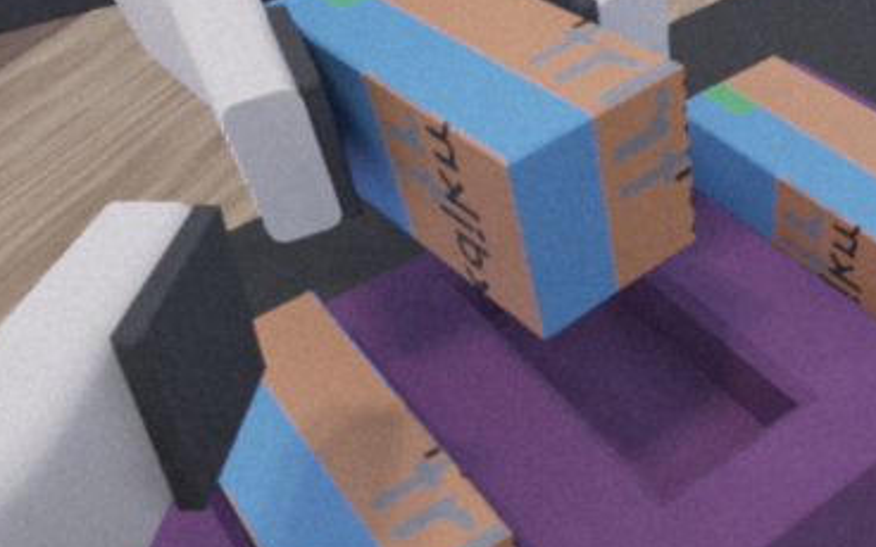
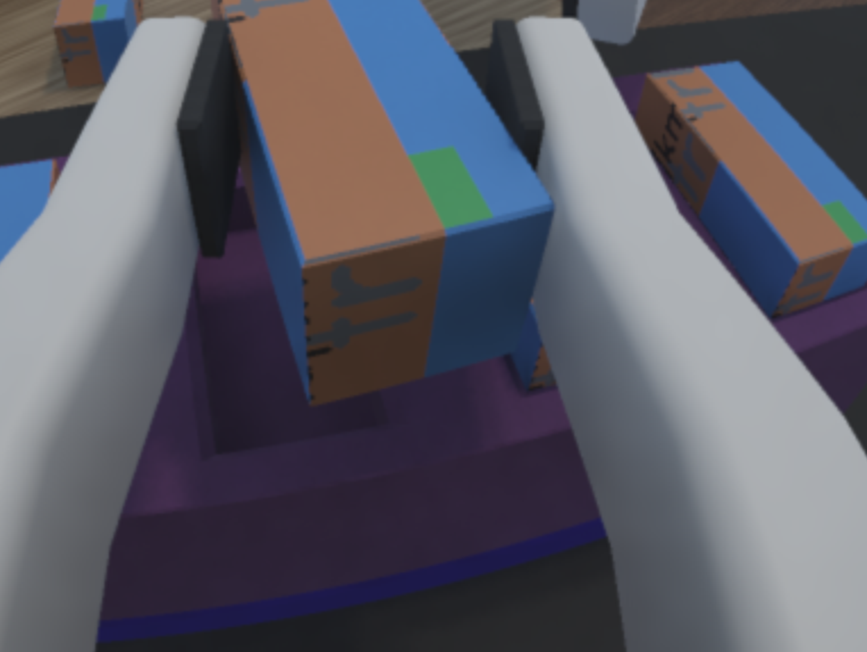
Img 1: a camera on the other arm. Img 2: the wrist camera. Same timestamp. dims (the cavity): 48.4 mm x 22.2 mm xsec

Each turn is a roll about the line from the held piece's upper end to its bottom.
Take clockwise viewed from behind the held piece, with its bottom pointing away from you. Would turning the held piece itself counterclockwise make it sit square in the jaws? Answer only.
No
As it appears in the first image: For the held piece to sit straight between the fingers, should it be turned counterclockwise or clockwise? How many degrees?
Clockwise, 17.1°
